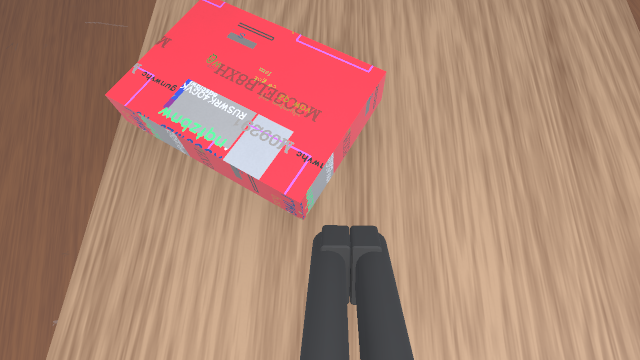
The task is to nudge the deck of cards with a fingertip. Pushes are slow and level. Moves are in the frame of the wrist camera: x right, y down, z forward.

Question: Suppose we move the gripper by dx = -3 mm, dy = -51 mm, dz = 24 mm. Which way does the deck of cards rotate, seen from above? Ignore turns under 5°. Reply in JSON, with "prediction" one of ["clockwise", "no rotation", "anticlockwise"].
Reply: {"prediction": "anticlockwise"}

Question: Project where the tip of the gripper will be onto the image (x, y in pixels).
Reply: [337, 116]

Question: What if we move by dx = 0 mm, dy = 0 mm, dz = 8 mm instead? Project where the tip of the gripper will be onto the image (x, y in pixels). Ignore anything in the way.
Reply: [347, 249]

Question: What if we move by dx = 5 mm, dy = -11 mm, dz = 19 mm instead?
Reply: [357, 215]
